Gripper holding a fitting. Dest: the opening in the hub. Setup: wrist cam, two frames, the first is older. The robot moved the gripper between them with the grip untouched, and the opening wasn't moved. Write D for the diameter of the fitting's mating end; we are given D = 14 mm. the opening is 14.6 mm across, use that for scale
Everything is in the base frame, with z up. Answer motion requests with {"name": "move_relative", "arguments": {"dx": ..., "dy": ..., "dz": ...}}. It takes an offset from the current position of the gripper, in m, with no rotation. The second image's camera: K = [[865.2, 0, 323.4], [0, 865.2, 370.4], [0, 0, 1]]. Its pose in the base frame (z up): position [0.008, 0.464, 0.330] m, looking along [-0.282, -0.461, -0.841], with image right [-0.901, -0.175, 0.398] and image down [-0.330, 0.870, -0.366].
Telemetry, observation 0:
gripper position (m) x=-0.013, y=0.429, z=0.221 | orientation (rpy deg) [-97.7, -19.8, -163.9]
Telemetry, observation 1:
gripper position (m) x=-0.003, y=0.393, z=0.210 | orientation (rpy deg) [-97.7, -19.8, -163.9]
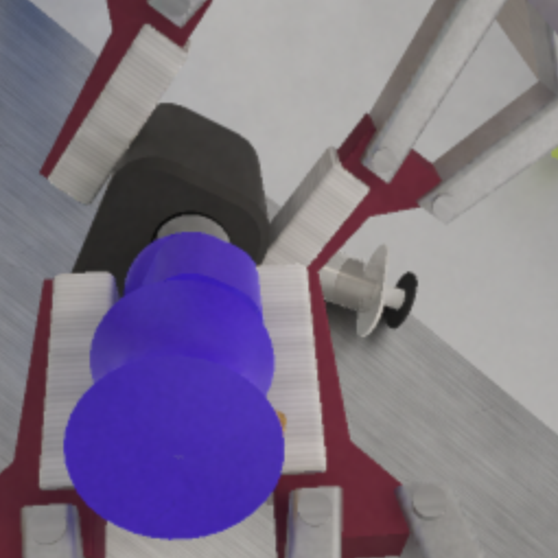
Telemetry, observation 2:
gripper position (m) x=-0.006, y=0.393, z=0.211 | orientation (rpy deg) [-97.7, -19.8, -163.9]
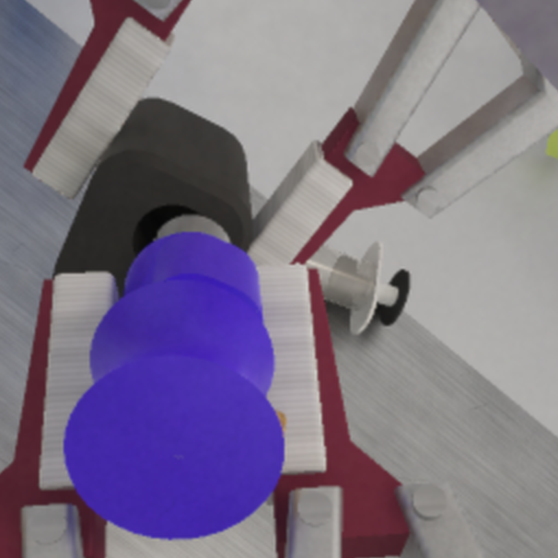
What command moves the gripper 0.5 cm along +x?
{"name": "move_relative", "arguments": {"dx": 0.005, "dy": 0.000, "dz": 0.000}}
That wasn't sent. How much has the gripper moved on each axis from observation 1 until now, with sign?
x=-0.003, y=0.000, z=0.001
